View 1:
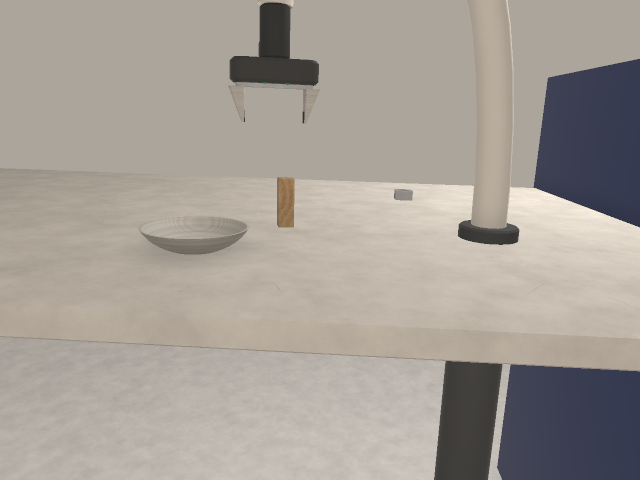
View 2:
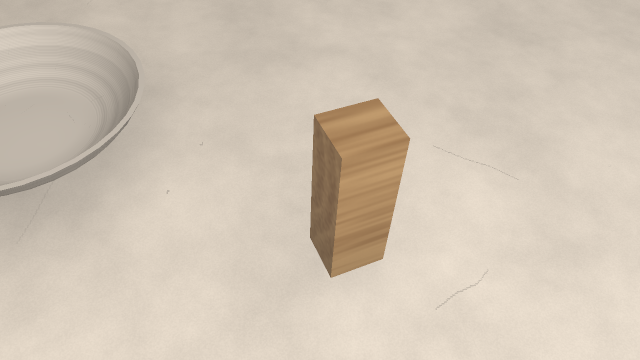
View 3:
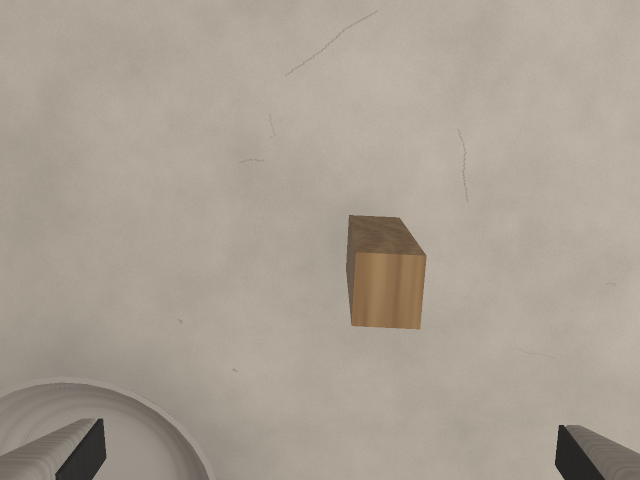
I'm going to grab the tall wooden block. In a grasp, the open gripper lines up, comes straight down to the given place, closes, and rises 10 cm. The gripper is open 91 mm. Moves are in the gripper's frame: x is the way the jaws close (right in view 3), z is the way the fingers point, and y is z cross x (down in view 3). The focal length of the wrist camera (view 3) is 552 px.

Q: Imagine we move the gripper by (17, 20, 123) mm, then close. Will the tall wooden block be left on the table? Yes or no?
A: Yes
